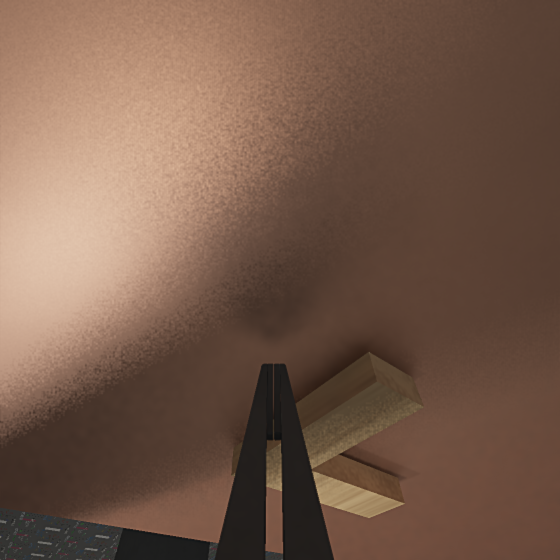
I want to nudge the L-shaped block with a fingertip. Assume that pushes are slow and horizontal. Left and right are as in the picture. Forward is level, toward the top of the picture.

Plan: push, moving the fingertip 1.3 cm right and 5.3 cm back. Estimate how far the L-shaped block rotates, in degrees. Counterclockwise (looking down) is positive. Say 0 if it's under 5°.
0

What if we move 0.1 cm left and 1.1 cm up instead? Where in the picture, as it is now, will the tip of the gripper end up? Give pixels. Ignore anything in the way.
(270, 392)

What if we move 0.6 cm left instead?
(259, 367)

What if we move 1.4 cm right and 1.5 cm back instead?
(308, 388)

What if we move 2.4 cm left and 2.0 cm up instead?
(203, 416)
